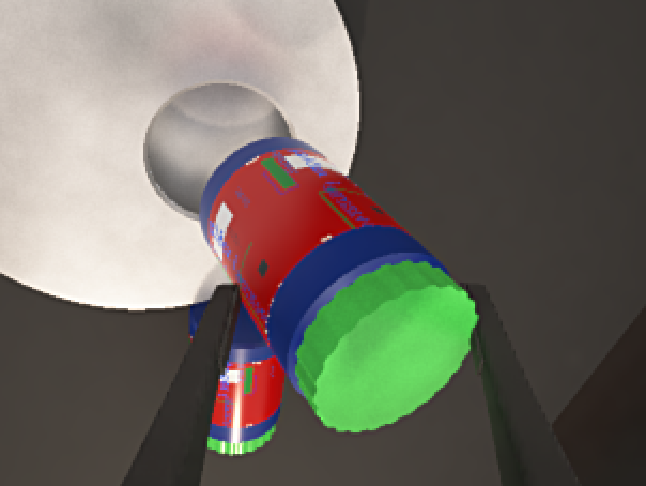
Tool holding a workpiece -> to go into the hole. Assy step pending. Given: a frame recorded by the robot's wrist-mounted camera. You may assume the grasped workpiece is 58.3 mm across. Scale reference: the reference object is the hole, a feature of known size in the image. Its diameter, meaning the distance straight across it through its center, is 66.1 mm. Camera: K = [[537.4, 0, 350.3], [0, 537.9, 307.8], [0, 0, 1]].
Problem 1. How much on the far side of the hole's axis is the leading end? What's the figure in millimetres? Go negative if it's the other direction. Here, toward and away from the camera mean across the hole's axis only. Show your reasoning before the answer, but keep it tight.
Leading end at [269, 205], hole at [224, 158]
Gap along the axis ≈ 45.8 mm
Pushed straight in, it lands at [246, 155]
Its miss has a component of 5.2 px farther from the camera
Scale that way ≈ 2.04 px/mm
Offset = 5.2 / 2.04 = 2.5 mm
=> 2.5
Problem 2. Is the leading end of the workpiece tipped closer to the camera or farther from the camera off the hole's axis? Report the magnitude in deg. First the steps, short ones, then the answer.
Leading end at [269, 205]
50 mm back along its center line: [325, 273]
If it were straight, that would be at [302, 278]
The difference has a component of 4.7 px farther from the camera
At about 2.22 px/mm, that's 4.7 / 2.22 = 2.1 mm
Its rear end leans asin(2.1 / 50) = 2° that way, so its leading end points closer to the camera
=> Closer, 2°
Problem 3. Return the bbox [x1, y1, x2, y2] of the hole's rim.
[148, 85, 293, 221]
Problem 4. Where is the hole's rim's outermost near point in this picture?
[194, 89]
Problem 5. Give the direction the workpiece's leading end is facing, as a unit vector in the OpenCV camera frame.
[-0.48, -0.59, 0.64]
